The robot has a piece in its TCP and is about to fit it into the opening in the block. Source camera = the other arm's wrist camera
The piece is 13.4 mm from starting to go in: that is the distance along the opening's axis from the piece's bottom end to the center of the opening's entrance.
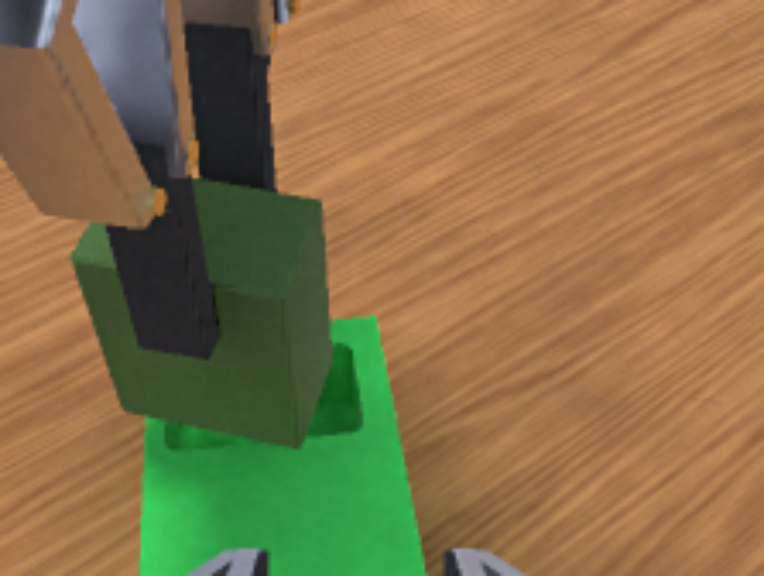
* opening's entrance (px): (262, 394)
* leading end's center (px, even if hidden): (229, 385)
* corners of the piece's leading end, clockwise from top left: (165, 326), (330, 360), (298, 448), (124, 410)
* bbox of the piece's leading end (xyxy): [124, 326, 330, 448]
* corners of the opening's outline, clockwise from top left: (166, 360), (351, 342), (365, 431), (164, 452)
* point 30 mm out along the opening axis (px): (251, 309)
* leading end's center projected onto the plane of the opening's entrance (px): (234, 421)
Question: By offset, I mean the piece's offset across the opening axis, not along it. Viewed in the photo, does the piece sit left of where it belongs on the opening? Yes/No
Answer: Yes
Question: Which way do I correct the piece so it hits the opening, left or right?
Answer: right
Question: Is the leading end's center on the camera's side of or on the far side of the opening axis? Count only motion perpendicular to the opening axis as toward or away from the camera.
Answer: camera's side
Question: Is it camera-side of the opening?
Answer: Yes.
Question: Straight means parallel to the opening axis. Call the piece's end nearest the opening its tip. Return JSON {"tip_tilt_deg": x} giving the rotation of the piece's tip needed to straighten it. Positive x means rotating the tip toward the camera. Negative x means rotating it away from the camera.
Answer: {"tip_tilt_deg": 8}
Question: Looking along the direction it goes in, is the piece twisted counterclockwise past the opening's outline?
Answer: No.
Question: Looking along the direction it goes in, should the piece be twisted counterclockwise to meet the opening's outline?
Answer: Yes.
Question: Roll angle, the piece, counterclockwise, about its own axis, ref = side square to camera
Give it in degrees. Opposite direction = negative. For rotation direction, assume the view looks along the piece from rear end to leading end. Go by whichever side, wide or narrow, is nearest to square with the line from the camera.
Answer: -28
